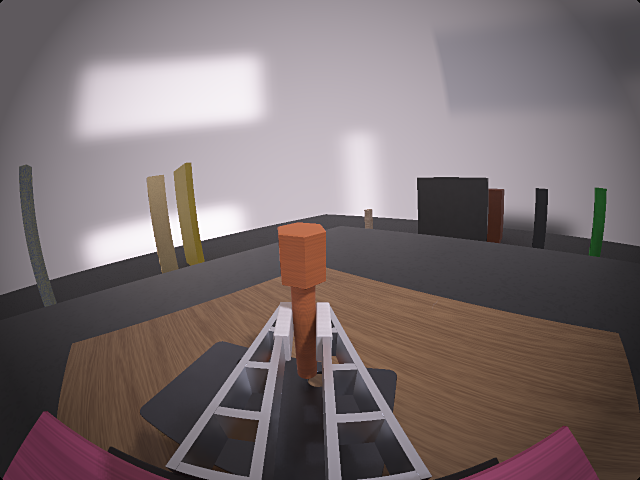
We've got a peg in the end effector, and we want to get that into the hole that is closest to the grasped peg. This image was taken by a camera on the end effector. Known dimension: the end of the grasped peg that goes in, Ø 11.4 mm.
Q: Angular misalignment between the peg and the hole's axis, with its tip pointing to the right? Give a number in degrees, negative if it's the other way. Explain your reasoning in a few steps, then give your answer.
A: Tip at (307, 372)
50 mm back along its center line: (303, 303)
If it were straight, that would be at (297, 299)
The difference has a component of 6.0 px to the right
At about 2.07 px/mm, that's 6.0 / 2.07 = 2.9 mm
Its rear end leans asin(2.9 / 50) = 3° that way, so its tip points to the left
=> -3
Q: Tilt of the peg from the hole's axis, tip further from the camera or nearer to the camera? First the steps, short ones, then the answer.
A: If it were straight, the peg would be seen about 47° from end-on
It's seen about 41° from end-on
Its rear end leans 47 - 41 = 6° nearer to the camera, so its tip points further from the camera
=> Further
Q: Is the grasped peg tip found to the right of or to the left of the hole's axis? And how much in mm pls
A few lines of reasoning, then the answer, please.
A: Tip at (307, 372), hole at (318, 378)
Gap along the axis ≈ 5.0 mm
Pushed straight in, it lands at (308, 378)
Its miss has a component of 10.7 px to the left
Scale that way ≈ 1.68 px/mm
Offset = 10.7 / 1.68 = 6.4 mm
=> Left, 6.4 mm
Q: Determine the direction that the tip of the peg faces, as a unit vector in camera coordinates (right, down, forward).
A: [0.01, 0.95, 0.31]
